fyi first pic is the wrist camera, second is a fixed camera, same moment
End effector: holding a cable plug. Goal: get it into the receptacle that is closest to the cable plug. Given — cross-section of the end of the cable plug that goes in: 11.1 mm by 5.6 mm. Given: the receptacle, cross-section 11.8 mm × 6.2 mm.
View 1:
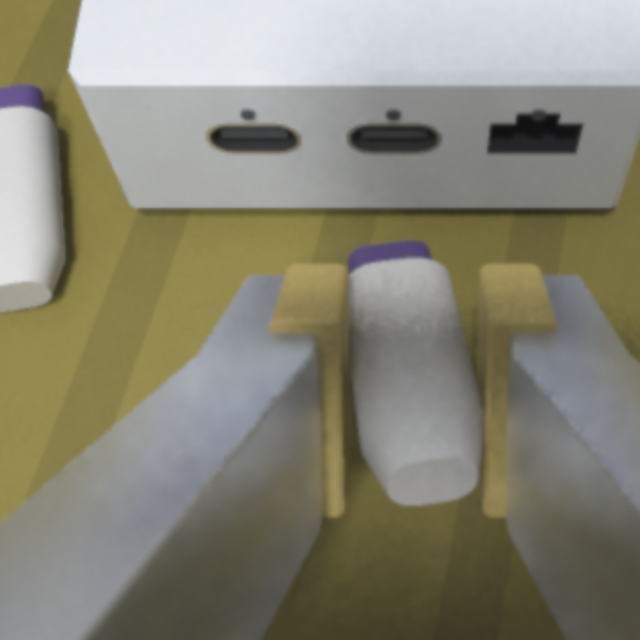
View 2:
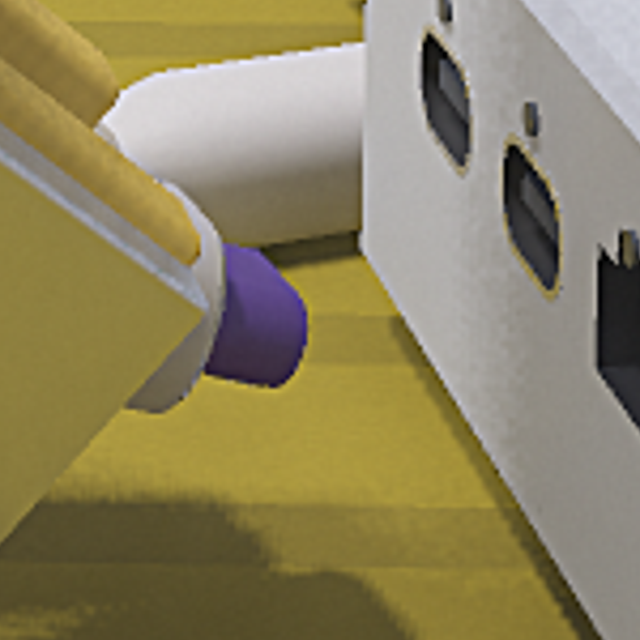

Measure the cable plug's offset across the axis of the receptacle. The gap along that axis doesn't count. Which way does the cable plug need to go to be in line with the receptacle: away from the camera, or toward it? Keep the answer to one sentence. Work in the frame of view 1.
It needs to go toward the camera.

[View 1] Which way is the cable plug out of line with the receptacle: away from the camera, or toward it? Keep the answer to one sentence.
It is out of line away from the camera.

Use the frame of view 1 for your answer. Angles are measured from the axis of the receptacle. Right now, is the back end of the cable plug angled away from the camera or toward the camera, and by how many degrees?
Toward the camera, 20 degrees

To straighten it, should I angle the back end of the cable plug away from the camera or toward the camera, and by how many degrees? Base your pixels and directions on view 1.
Away from the camera, 20 degrees

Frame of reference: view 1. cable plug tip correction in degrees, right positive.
8

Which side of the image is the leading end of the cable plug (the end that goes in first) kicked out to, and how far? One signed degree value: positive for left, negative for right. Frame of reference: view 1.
8°

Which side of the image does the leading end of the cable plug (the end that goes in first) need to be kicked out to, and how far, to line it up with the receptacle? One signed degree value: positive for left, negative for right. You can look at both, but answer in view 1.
-8°
